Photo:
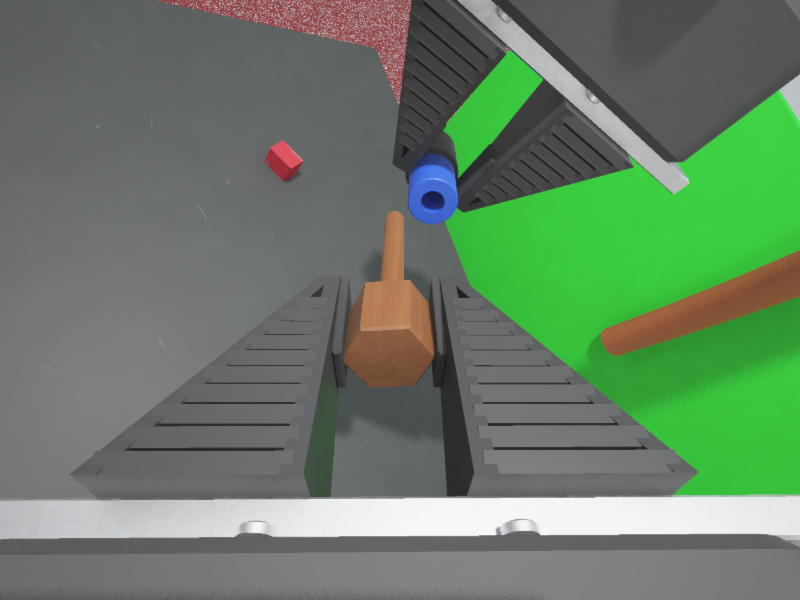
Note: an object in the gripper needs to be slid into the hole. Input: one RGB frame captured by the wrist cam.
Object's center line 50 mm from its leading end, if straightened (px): (381, 327)
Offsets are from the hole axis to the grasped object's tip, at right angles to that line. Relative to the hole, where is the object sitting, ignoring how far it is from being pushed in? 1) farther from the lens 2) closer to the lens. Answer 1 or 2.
1
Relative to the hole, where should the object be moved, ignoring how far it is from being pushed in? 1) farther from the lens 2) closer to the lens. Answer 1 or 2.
2
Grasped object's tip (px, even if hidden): (394, 218)
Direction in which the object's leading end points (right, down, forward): [0.01, -0.60, 0.80]
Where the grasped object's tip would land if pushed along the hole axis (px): (396, 203)
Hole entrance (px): (432, 202)
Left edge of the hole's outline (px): (420, 201)
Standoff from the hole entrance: 10.6 mm
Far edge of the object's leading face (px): (394, 225)
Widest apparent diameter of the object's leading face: 15 px
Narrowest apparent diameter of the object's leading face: 13 px
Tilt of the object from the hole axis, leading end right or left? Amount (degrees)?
Left, 2°
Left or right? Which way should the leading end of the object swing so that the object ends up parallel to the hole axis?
Right
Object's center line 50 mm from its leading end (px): (390, 322)
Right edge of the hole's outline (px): (444, 202)
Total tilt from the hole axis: 3°
